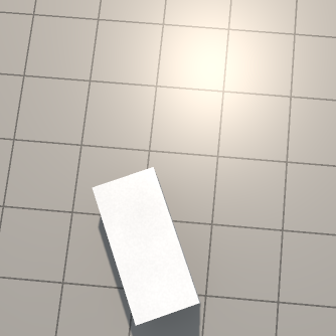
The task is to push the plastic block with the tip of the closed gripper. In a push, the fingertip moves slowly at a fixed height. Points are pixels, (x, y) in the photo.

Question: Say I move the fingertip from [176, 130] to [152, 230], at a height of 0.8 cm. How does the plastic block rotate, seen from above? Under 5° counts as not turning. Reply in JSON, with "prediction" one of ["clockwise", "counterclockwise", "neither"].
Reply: {"prediction": "counterclockwise"}
